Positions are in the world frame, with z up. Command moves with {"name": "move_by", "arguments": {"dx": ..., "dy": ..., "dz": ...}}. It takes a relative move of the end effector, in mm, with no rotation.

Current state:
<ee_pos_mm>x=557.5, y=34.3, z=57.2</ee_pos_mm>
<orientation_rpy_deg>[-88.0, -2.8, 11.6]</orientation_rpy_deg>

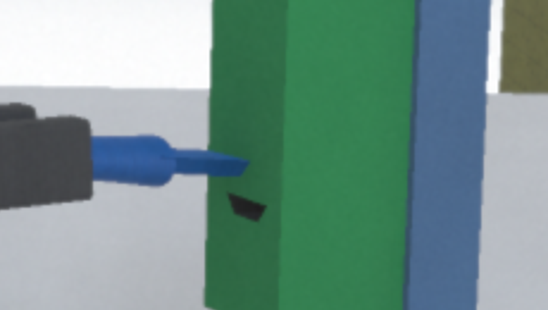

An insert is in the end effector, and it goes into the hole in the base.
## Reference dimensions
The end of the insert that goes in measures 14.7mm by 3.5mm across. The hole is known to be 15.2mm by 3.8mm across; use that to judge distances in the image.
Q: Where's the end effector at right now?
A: x=557.5, y=34.3, z=57.2
